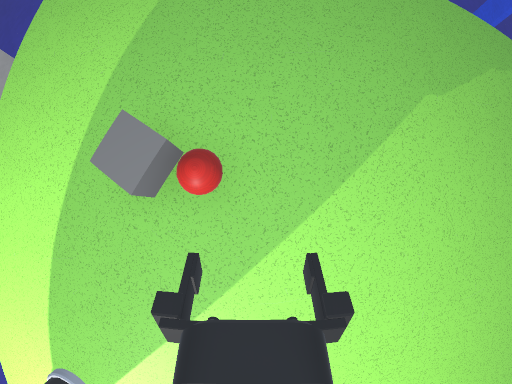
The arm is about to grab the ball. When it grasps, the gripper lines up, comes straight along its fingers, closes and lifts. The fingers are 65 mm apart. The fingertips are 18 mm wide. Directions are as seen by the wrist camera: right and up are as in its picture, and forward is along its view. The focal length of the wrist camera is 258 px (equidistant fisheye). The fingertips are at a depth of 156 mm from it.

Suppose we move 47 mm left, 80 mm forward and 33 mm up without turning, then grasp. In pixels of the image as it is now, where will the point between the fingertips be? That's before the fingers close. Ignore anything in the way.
[202, 203]

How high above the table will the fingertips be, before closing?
36 mm

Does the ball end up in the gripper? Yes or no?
No

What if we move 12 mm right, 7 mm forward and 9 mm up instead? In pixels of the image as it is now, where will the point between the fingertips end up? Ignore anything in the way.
[270, 246]

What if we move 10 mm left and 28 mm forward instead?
[239, 252]

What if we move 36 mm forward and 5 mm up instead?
[253, 244]

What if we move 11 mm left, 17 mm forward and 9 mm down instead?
[236, 268]

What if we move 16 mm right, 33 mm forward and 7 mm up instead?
[274, 241]

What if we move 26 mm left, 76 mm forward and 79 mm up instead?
[225, 154]

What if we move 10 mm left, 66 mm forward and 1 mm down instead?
[241, 243]

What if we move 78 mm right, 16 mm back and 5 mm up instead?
[382, 256]
